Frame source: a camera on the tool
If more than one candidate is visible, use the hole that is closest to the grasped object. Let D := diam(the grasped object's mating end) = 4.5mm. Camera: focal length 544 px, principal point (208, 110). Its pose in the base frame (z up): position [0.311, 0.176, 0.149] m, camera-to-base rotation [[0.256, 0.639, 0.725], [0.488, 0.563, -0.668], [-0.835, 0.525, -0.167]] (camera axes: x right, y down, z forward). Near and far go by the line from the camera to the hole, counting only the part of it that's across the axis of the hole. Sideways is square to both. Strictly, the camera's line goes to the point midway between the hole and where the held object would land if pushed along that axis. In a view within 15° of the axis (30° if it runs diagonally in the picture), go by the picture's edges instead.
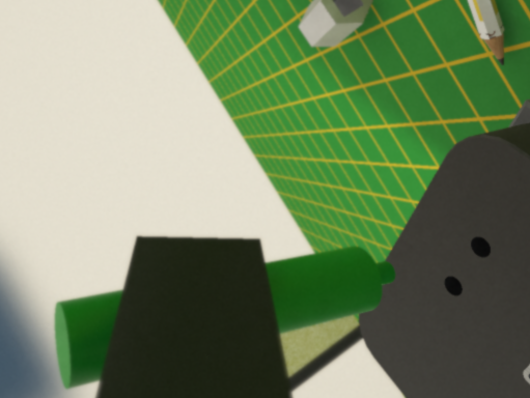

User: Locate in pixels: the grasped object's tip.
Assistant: (388, 271)

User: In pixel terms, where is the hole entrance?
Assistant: (480, 247)

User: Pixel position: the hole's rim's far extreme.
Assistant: (472, 250)

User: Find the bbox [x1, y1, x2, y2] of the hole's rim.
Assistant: [470, 236, 490, 257]

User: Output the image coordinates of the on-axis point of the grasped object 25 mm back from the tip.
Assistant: (288, 294)

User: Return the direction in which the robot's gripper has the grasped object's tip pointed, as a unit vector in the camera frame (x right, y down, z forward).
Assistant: [0.90, -0.04, 0.43]

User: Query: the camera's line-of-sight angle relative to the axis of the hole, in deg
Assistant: 37°

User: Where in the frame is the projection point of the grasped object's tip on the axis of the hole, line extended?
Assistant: (400, 280)

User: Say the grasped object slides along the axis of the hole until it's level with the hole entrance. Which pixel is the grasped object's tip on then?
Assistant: (467, 240)

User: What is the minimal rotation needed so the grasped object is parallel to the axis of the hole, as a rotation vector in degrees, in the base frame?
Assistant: [-6, 0, -4]

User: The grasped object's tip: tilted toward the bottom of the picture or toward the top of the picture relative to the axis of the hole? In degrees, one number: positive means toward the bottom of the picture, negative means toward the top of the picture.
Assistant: 7

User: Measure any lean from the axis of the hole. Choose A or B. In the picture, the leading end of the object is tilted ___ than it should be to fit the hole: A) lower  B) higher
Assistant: A

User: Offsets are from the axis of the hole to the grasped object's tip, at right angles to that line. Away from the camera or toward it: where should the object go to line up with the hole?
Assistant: Toward it

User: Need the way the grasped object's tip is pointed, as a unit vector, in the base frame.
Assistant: [0.52, 0.13, -0.85]

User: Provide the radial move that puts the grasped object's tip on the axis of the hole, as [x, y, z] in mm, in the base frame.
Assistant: [-0.8, 3.2, -0.5]

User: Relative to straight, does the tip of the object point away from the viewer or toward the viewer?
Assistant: toward

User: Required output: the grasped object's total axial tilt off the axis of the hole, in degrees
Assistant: 7°
